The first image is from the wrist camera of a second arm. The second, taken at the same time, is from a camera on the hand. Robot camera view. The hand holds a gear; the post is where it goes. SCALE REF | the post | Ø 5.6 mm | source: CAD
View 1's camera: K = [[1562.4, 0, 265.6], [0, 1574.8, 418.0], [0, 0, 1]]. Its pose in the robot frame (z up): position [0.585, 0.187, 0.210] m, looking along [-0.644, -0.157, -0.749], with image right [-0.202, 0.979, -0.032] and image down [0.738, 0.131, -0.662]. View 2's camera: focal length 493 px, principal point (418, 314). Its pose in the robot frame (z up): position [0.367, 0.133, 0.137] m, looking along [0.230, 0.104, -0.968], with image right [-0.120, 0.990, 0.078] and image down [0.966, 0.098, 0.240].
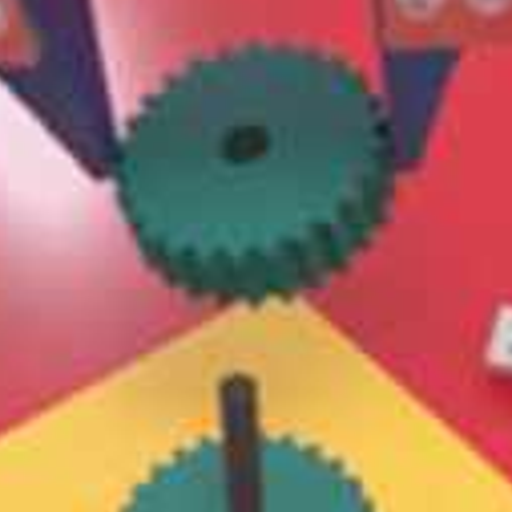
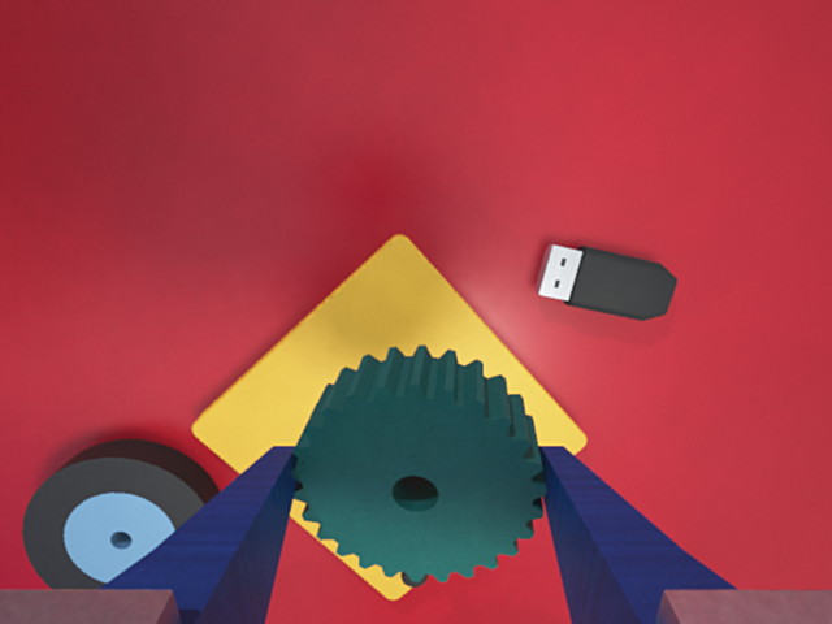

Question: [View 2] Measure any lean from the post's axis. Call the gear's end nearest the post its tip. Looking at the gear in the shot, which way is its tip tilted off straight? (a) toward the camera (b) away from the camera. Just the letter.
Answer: a
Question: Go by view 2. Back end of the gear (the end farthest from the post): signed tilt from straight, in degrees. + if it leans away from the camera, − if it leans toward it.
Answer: 10°
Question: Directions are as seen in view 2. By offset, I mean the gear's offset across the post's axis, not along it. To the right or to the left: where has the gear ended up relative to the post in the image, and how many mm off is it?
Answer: To the right, 4.5 mm
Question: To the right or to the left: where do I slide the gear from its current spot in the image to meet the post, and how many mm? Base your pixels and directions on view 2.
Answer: To the left, 4.5 mm
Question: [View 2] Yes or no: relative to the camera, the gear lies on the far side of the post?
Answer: No
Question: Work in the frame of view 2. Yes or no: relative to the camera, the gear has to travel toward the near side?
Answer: No
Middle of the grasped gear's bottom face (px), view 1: (263, 197)
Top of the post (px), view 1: (237, 385)
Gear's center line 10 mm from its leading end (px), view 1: (248, 153)
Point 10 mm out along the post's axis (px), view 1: (234, 334)
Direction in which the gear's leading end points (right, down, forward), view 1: [0.22, 0.51, 0.83]
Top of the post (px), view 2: (414, 577)
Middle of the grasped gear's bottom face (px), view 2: (422, 444)
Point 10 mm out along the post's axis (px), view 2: (418, 618)
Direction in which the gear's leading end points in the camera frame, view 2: [0.10, -0.41, 0.90]
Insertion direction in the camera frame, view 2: [-0.08, -0.24, 0.97]
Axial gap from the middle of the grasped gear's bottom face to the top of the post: 5.3 mm
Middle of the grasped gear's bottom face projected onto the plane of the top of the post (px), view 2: (419, 431)
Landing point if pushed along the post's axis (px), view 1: (265, 223)
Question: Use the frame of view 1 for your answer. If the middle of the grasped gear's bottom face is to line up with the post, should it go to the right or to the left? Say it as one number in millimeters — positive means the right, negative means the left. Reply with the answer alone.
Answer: -5.2
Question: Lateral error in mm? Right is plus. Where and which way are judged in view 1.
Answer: 5.2 mm
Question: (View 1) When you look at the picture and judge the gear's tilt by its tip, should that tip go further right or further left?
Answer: The tip should go further left.
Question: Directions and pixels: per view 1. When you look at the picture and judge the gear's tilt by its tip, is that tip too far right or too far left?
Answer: The tip is too far right.
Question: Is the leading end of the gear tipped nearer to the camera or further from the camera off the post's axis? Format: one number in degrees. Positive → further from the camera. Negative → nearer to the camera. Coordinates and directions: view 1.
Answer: 9
